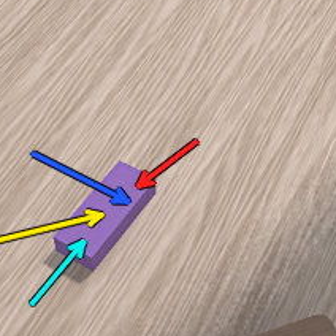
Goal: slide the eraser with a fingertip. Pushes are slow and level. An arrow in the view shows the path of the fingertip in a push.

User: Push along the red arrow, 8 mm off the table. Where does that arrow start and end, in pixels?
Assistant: From (196, 141) to (139, 185)

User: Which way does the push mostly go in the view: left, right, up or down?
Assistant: left

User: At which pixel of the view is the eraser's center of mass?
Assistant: (106, 213)

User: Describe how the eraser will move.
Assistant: It slides along with almost no turn.
